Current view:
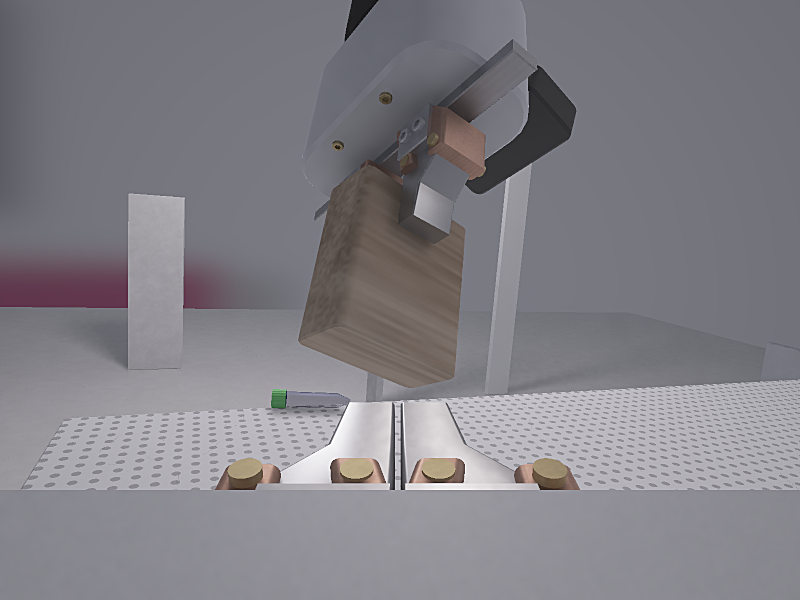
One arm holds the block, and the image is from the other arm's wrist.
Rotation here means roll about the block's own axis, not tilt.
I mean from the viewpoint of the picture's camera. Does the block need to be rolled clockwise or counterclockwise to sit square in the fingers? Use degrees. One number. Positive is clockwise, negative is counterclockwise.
-4

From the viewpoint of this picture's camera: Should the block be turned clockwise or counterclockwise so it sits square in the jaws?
counterclockwise

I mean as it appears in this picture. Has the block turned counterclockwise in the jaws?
no
